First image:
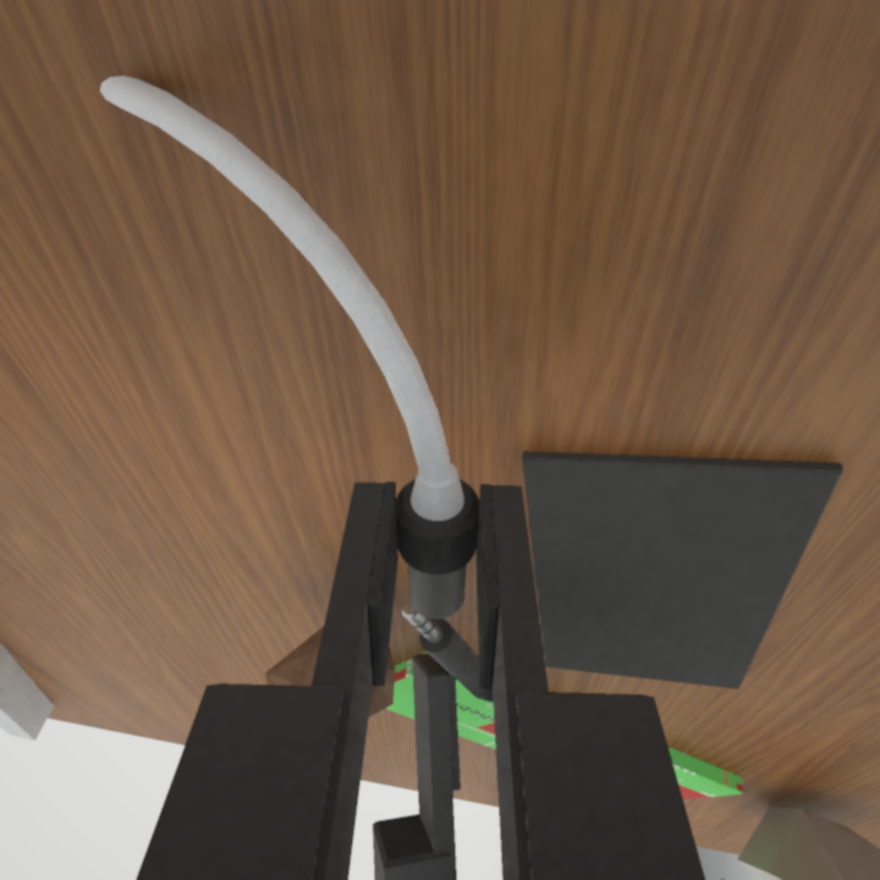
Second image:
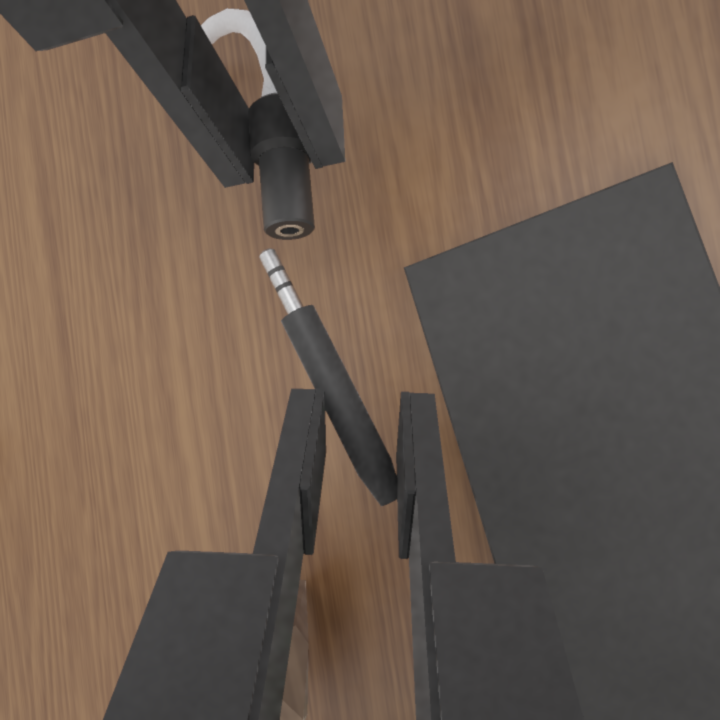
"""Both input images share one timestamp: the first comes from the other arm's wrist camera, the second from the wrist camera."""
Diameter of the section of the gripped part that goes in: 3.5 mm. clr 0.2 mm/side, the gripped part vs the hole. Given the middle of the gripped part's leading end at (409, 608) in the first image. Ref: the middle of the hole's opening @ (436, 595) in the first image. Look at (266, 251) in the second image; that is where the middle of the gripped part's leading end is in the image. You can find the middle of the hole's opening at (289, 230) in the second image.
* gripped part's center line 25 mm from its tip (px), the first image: (453, 653)
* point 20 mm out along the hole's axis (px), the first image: (436, 649)
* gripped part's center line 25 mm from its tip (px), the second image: (322, 363)
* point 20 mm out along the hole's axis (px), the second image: (297, 328)
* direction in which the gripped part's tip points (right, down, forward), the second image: [-0.45, -0.89, 0.09]
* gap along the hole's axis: 3.7 mm
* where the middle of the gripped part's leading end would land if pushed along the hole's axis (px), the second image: (264, 234)
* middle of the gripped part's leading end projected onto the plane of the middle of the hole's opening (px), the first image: (409, 597)

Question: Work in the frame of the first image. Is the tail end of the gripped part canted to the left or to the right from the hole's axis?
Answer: right

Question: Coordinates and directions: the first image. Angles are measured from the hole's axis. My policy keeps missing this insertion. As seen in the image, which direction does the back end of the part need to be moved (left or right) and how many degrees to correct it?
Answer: Left, 20 degrees

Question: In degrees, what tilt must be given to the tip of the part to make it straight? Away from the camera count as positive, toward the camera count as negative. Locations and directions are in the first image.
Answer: +7°

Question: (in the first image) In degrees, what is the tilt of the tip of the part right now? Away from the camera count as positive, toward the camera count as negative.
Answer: -7°

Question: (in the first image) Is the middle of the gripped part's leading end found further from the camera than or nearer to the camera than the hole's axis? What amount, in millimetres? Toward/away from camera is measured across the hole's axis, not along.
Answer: nearer, 0.4 mm

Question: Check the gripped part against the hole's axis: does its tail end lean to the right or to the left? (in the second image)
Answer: right

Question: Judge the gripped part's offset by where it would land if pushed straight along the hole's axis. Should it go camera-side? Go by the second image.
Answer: Yes.

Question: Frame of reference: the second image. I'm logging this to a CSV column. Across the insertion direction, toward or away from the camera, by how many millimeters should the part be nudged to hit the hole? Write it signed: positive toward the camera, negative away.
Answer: 1.1
